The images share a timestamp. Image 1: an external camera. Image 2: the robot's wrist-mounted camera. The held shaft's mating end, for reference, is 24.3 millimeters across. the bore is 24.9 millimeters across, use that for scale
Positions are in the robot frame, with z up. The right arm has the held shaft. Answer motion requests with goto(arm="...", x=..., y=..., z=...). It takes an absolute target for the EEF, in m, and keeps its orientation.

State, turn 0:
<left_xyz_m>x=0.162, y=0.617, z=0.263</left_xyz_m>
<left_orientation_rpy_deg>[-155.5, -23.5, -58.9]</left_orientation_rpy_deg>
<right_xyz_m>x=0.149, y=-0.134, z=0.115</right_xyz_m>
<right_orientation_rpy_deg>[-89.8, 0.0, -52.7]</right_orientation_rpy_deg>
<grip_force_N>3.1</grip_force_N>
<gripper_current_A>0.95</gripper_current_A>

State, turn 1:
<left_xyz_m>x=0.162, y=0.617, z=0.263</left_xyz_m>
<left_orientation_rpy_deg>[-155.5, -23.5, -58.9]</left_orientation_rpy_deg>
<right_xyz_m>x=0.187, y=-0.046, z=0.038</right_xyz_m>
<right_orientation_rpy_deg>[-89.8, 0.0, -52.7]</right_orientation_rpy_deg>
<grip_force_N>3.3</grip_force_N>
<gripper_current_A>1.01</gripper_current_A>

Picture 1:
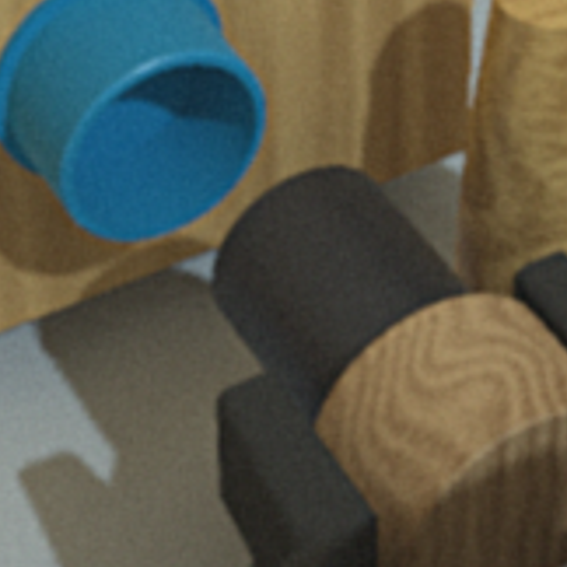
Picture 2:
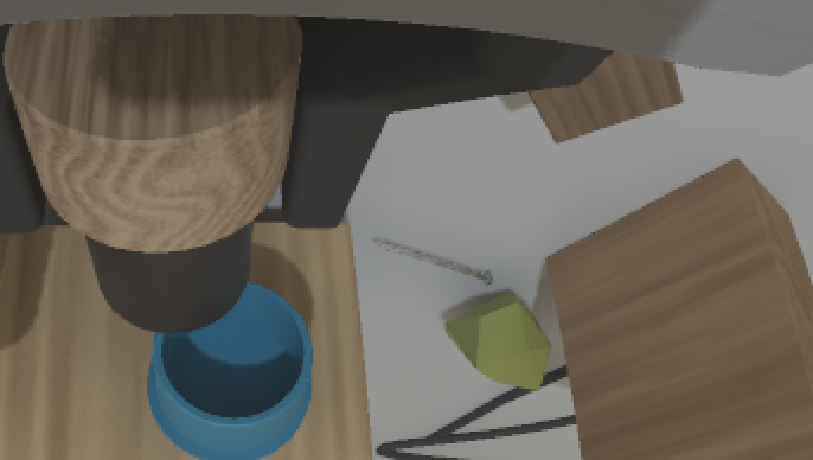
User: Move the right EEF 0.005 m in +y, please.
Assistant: goto(arm="right", x=0.187, y=-0.041, z=0.038)

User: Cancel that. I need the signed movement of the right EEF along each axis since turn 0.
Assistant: x=0.038, y=0.088, z=-0.077
